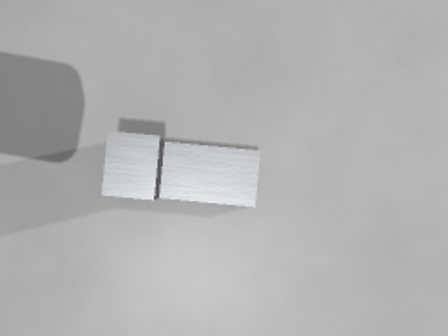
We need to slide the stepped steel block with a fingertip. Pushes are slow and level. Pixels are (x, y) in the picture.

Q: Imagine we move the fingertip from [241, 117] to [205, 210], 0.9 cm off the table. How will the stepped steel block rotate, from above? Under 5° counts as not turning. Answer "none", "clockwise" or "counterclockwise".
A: clockwise
